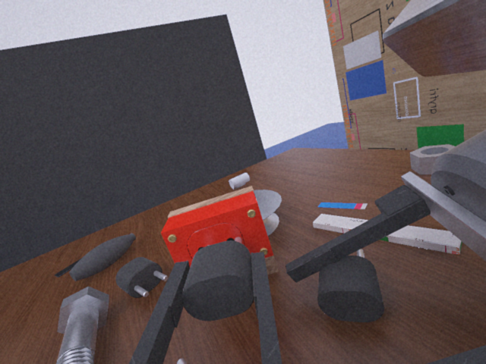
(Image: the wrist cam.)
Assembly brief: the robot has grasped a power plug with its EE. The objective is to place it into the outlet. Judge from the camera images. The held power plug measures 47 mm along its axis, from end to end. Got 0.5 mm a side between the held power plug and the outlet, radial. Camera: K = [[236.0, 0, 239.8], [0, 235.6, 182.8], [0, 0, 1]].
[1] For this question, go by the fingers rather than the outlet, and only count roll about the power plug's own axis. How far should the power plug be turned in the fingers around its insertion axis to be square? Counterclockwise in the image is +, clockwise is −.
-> -8°
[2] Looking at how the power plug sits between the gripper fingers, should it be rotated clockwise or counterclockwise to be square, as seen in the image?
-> Clockwise
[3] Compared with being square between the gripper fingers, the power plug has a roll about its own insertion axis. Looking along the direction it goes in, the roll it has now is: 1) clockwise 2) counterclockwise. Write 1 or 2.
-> 2
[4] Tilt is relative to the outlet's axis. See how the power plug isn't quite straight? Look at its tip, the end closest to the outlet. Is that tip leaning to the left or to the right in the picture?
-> Right
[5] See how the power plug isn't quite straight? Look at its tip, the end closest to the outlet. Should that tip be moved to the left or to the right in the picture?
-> Left
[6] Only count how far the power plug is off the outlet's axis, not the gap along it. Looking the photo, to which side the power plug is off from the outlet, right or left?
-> Right
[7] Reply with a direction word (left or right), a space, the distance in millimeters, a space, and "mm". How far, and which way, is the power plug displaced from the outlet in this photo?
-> right 4.8 mm
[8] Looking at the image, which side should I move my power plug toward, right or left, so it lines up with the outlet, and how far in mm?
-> Left, 4.8 mm
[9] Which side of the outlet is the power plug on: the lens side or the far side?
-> the lens side
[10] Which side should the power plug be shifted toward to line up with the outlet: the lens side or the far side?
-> the far side
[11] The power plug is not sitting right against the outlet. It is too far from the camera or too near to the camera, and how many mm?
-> Too near to the camera, by 2.0 mm.
